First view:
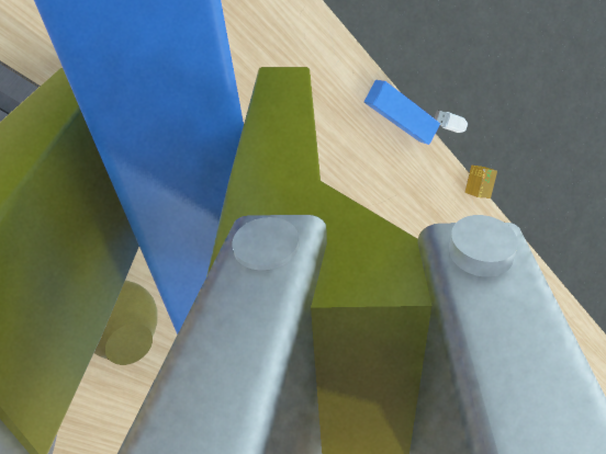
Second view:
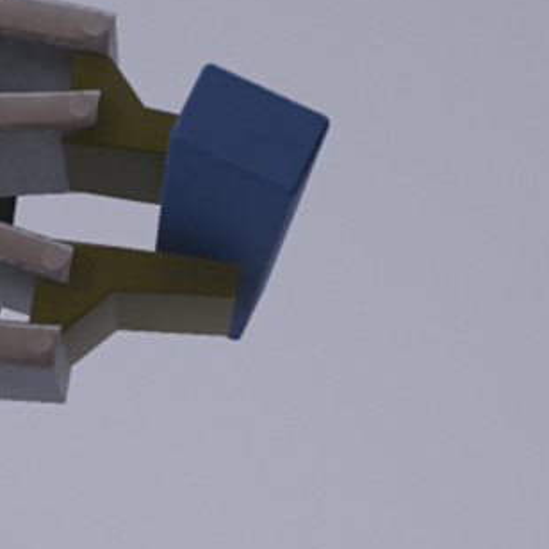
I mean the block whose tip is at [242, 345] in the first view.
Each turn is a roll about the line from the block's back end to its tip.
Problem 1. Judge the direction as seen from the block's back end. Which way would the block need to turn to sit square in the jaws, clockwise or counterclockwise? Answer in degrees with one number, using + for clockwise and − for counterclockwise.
+16
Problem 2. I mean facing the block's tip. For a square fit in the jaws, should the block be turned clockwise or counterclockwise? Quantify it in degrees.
16 deg counterclockwise
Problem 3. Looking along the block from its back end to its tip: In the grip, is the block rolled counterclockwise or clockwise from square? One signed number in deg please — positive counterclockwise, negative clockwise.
+16
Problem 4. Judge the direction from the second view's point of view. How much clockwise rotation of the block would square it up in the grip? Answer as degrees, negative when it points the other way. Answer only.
-16
